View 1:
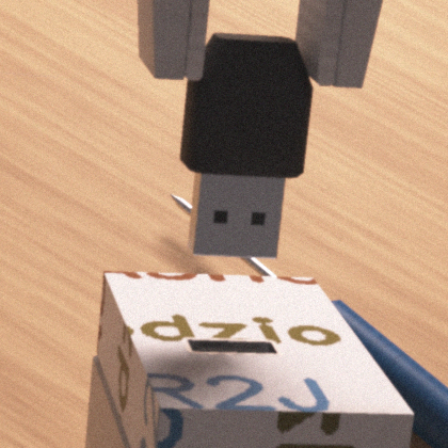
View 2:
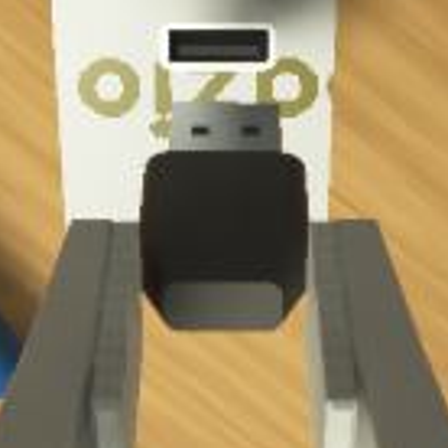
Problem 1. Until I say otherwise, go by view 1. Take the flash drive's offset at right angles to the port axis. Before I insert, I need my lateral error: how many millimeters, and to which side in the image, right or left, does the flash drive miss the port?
1.4 mm, left

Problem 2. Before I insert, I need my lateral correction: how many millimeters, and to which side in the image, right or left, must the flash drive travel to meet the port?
1.4 mm, right

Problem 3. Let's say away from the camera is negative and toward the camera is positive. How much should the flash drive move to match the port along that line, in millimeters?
+1.7 mm

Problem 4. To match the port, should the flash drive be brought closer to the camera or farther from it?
Closer

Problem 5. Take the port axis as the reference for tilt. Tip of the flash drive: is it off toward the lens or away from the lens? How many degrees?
Toward the lens, 3°

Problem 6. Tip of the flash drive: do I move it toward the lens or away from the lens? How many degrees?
Away from the lens, 3°

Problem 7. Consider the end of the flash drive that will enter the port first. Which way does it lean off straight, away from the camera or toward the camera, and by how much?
Toward the camera, 3°
